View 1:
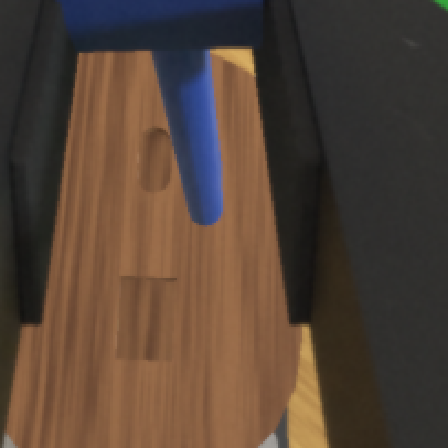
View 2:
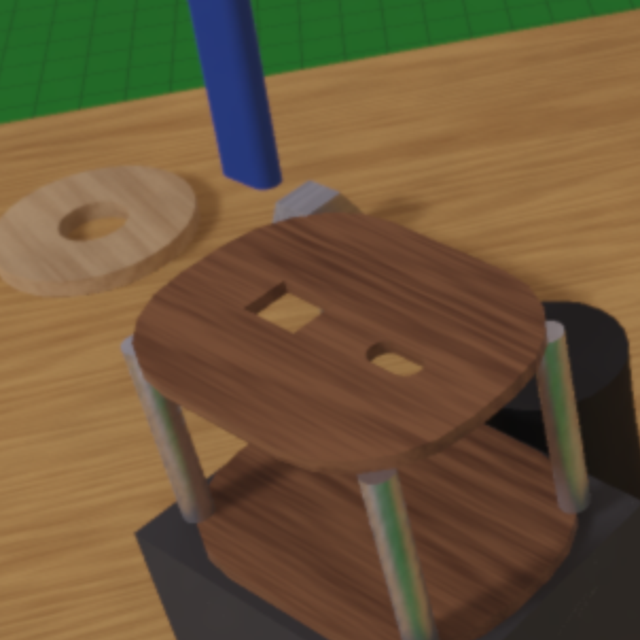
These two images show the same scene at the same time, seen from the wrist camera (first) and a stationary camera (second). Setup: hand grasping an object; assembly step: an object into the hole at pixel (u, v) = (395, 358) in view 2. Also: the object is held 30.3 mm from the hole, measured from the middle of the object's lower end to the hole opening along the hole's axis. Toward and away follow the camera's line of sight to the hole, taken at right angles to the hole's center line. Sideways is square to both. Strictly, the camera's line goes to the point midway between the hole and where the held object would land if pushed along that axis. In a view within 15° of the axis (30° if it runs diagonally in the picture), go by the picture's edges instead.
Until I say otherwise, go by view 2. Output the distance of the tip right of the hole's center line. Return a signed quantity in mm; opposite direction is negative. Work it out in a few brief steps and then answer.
Tip at x=252, y=176, hole at x=395, y=358
Gap along the axis ≈ 30.3 mm
Pushed straight in, it lands at x=304, y=357
Its miss has a component of 88.1 px left
Scale that way ≈ 7.51 px/mm
Offset = 88.1 / 7.51 = 11.7 mm
=> -11.7
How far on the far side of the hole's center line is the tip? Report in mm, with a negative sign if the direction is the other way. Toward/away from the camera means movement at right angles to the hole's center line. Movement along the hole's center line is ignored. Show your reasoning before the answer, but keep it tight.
View 2: tip at x=252, y=176, hole at x=395, y=358
View 1: tip at x=204, y=187, hole at x=154, y=159
Let g be the gap along the axis, d the offset away from view 2's camera, and s the offset to the right in view 2
s ≈ -11.7 mm
In view 2 it looks 26.7 mm out along the axis: 0.78 g + 0.62 d + 0.02 s = 26.7
In view 1 it looks -3.4 mm out along the axis: 0.26 g - 0.74 d + 0.62 s = -3.4
Solving: g = 30.2 mm, d = 5.4 mm
=> 5.4
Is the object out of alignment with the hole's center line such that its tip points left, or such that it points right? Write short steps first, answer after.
Tip at x=252, y=176
20 mm back along its center line: x=225, y=33
If it were straight, that would be at x=213, y=38
The difference has a component of 12.4 px right
At about 8.7 px/mm, that's 12.4 / 8.7 = 1.4 mm
Its back end leans asin(1.4 / 20) = 4° that way, so its tip points left
=> Left
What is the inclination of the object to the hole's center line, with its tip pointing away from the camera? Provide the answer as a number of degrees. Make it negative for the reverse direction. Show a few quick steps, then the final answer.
If it were straight, the object would be seen about 59° from end-on
It's seen about 60° from end-on
Its back end leans 60 - 59 = 1° away from the camera, so its tip points toward the camera
=> -1
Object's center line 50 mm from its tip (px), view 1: x=176, y=14
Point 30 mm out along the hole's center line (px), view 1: x=152, y=94
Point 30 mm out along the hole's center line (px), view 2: x=352, y=177
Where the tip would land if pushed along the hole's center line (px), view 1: x=198, y=239
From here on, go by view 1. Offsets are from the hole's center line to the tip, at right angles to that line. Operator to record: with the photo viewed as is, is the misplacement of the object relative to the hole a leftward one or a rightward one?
Rightward
